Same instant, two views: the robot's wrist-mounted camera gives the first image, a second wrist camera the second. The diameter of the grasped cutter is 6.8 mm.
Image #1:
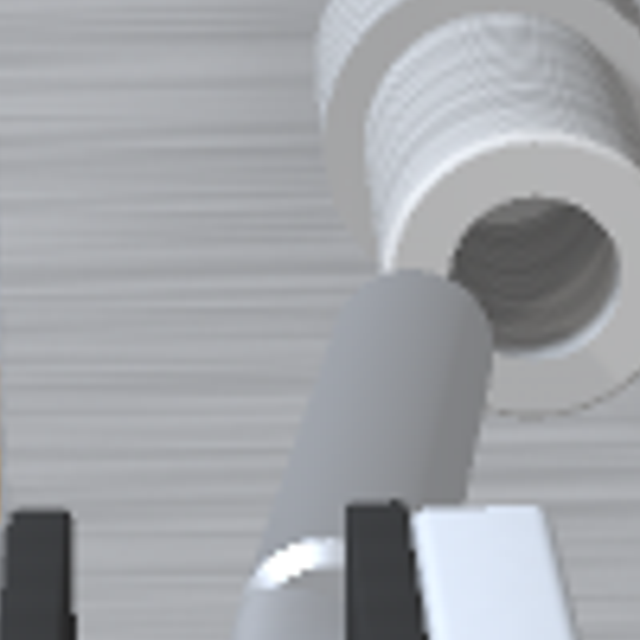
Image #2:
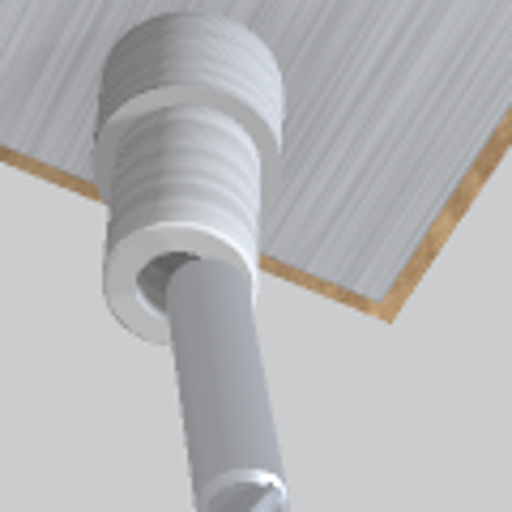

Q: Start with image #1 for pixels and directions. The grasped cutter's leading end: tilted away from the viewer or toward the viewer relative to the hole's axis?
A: away
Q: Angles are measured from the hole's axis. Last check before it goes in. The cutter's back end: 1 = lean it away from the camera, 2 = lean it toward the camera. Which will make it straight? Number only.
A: 1
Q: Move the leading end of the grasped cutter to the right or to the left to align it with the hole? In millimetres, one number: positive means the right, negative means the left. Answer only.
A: 6
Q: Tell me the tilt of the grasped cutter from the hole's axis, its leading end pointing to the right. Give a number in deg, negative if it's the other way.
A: 8
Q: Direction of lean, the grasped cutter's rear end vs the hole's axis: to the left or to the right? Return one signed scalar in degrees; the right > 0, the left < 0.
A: -8
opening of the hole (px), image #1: (535,278)
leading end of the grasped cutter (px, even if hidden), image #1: (414,342)
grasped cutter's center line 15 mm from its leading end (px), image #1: (380,467)
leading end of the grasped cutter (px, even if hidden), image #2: (206,289)
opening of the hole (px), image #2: (179,288)
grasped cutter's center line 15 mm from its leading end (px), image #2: (222,387)
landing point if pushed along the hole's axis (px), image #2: (208,239)
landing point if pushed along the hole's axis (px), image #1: (405,281)
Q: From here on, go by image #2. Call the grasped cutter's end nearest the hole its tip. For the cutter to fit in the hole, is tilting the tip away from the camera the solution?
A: No
